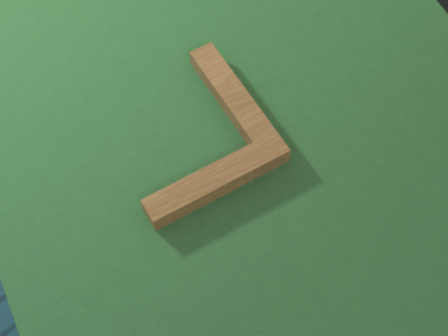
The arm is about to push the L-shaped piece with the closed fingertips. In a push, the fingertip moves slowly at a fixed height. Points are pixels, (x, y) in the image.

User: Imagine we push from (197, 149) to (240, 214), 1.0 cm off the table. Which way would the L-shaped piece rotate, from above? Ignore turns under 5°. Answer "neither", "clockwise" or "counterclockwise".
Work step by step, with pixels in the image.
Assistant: In the image, it goes mostly down.
The center of mass is at (224, 139).
The push's line passes left of the center of mass.
Pushing down, left of the center of mass, turns it counterclockwise.
Answer: counterclockwise
